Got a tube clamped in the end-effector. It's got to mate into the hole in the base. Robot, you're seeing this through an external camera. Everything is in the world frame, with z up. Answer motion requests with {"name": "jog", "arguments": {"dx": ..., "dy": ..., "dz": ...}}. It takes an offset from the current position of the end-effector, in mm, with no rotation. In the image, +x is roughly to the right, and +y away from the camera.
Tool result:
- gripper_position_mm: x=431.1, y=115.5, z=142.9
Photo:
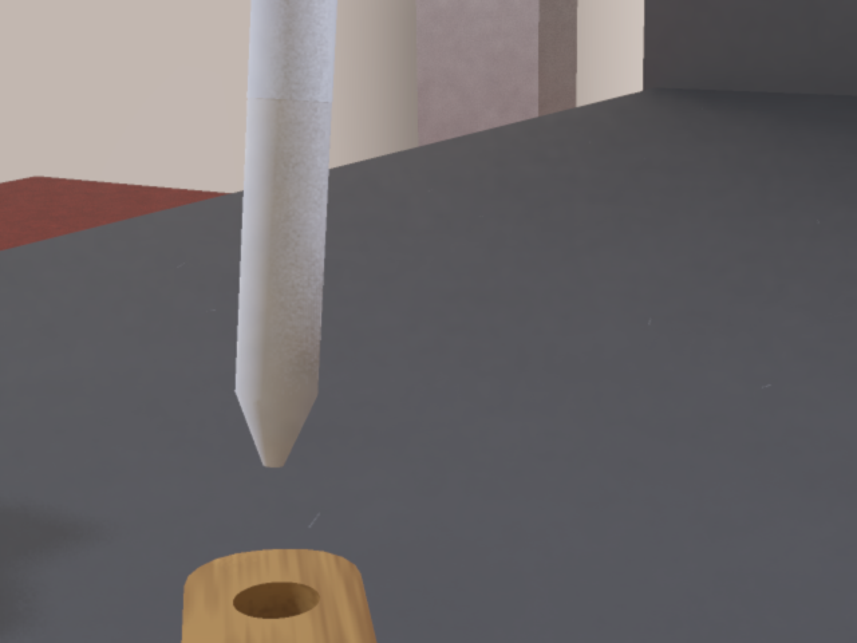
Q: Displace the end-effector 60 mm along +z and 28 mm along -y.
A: {"name": "jog", "arguments": {"dx": 0.0, "dy": -28.0, "dz": 60.0}}
